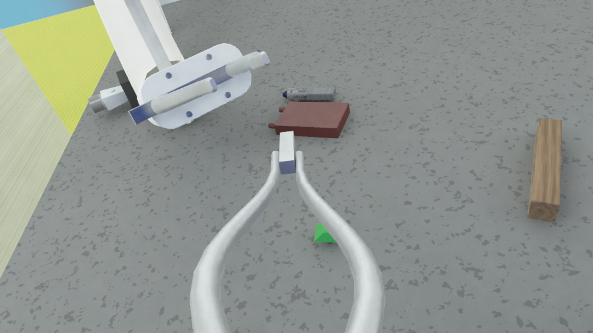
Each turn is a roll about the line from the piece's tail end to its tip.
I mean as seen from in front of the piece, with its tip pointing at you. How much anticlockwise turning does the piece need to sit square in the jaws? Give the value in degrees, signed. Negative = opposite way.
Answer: 7.5

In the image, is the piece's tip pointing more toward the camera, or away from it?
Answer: away

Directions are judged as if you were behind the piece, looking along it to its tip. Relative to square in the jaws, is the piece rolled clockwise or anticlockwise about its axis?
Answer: anticlockwise
